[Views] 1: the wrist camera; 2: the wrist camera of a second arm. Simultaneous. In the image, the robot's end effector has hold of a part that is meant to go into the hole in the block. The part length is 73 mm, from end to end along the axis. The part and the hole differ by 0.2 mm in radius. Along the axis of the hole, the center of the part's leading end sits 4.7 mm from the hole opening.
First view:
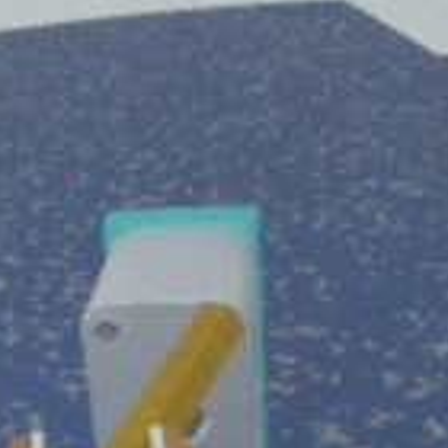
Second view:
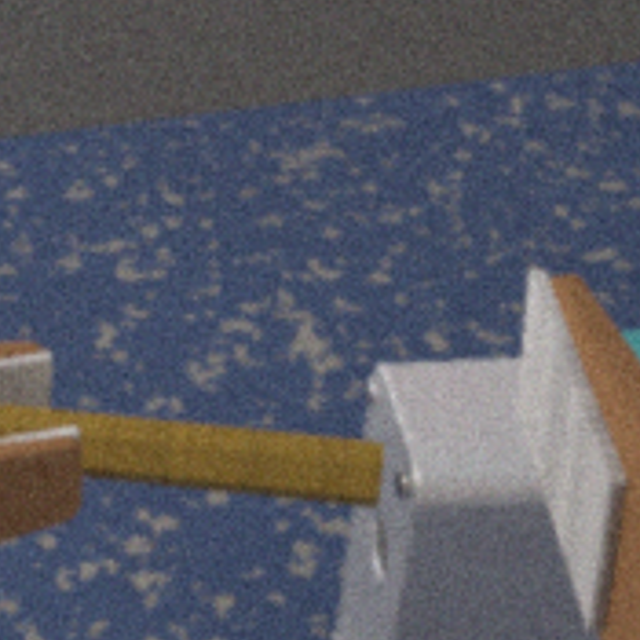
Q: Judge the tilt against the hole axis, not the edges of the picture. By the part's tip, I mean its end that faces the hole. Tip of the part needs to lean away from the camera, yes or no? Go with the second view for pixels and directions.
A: Yes
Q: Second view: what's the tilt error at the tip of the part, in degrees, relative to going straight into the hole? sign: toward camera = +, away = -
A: +9.9°
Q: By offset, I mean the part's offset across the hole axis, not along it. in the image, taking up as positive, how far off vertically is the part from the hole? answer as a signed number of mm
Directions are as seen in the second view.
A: +11 mm
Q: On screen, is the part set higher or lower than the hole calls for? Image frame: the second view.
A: higher
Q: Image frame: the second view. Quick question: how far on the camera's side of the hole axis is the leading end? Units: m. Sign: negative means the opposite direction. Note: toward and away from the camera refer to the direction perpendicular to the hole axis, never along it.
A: 0.024
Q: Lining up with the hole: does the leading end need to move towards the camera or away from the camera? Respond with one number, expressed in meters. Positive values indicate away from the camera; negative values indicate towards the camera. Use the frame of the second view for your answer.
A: 0.024
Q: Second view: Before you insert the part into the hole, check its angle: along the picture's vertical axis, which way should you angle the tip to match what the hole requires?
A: Up
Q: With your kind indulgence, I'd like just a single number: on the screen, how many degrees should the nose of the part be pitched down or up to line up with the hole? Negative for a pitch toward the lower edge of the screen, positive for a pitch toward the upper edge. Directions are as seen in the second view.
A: +8.7°
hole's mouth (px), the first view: [180, 422]
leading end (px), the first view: [218, 326]
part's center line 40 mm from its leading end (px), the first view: [147, 435]
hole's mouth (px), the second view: [379, 544]
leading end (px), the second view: [380, 475]
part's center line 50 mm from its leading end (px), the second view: [70, 443]
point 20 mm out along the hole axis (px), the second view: [265, 549]
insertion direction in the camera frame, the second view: [1.00, -0.04, 0.09]
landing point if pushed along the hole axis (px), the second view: [409, 474]
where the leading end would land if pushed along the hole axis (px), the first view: [219, 315]
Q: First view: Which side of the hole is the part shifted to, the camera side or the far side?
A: The camera side, 26 mm.
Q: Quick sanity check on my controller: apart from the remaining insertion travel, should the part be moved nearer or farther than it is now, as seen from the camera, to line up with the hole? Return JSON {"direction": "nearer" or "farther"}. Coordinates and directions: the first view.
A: {"direction": "farther"}
